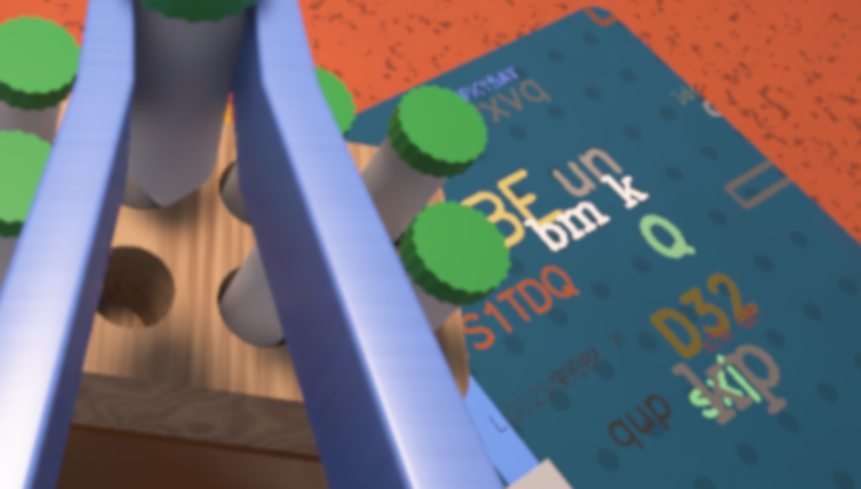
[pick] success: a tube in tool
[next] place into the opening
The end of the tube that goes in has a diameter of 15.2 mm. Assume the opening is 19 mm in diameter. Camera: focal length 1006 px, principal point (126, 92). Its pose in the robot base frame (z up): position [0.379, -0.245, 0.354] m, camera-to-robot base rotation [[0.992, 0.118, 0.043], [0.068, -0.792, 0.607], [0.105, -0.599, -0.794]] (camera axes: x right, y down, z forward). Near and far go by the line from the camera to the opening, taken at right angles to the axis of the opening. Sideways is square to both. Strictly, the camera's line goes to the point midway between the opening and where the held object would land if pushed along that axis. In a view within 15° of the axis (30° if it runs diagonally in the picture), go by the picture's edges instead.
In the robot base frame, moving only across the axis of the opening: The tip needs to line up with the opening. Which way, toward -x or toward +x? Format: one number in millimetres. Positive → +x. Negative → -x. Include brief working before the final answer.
Move to the right ≈ 0.7 mm, along [0.95, -0.29, -0.07]
Move further from the camera ≈ 4.1 mm, along [0.29, 0.96, -0.02]
x: 0.7 × 0.95 + 4.1 × 0.29 = 1.9 mm
Answer: 1.9
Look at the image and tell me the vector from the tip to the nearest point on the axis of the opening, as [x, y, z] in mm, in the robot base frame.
[1.9, 3.7, -0.1]
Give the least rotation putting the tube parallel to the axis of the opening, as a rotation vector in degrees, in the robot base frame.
[-2, 8, 0]
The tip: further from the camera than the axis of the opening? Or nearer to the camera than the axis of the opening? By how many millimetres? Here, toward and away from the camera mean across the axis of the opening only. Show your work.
Tip at (164, 196), opening at (130, 286)
Gap along the axis ≈ 42.2 mm
Pushed straight in, it lands at (120, 301)
Its miss has a component of 17.8 px nearer to the camera
Scale that way ≈ 4.38 px/mm
Offset = 17.8 / 4.38 = 4.1 mm
Answer: 4.1 mm nearer
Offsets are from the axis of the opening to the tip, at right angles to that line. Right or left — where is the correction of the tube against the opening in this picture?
Right
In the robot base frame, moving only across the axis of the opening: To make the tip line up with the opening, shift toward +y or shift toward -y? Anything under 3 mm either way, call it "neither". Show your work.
Move to the right ≈ 0.7 mm, along [0.95, -0.29, -0.07]
Move further from the camera ≈ 4.1 mm, along [0.29, 0.96, -0.02]
y: 0.7 × -0.29 + 4.1 × 0.96 = 3.7 mm
Answer: +y
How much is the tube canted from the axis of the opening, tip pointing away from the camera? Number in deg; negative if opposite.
4
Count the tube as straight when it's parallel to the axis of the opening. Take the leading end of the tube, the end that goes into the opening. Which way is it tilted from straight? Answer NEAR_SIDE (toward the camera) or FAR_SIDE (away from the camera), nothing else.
FAR_SIDE
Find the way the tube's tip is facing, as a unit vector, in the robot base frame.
[0.07, 0.03, -1.00]
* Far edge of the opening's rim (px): (146, 249)
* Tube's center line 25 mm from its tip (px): (175, 114)
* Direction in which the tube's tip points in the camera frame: [-0.03, 0.58, 0.81]
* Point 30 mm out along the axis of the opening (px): (161, 214)
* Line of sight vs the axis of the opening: 28°
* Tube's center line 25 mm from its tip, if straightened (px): (199, 112)
